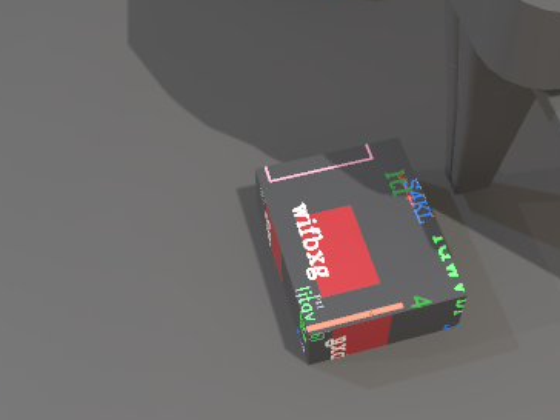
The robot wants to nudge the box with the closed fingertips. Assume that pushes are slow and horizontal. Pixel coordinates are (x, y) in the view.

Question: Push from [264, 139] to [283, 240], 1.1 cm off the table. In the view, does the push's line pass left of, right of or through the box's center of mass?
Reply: Left of it

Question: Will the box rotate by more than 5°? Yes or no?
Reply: Yes
